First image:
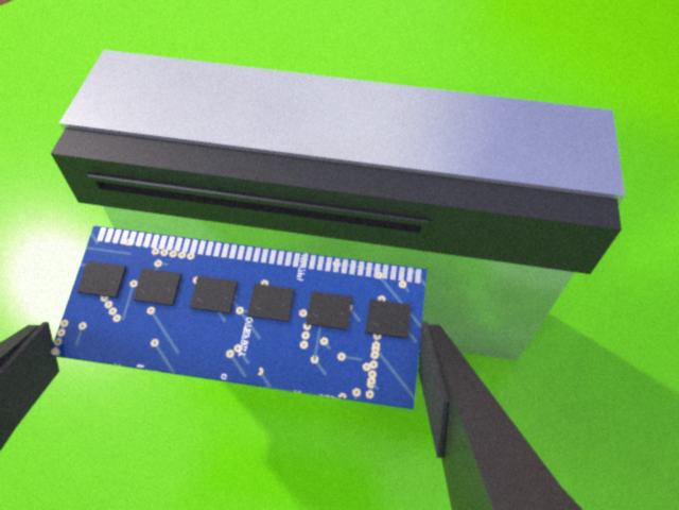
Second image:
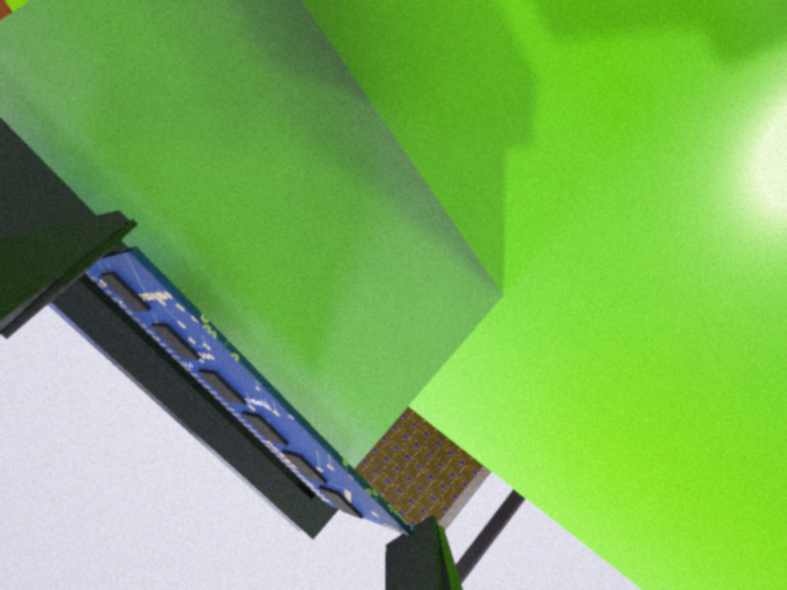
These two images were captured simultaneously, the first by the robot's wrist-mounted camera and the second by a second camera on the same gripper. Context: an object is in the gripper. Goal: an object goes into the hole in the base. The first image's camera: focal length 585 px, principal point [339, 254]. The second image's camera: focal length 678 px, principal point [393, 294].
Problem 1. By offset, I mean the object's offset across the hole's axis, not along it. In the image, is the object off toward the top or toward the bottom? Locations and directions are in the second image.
Top

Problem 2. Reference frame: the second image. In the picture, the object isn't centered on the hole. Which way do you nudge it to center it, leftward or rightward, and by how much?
Rightward, 1.5 mm

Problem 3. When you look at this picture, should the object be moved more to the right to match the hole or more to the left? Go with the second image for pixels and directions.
right

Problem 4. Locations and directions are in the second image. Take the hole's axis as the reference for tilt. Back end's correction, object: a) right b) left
b

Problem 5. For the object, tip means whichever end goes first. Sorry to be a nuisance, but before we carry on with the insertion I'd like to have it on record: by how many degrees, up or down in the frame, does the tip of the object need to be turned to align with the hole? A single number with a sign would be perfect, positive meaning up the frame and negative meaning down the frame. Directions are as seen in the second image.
+8°

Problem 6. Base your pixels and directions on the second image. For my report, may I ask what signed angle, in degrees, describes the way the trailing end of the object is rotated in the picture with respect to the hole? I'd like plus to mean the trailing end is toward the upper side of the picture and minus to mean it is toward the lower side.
+8°
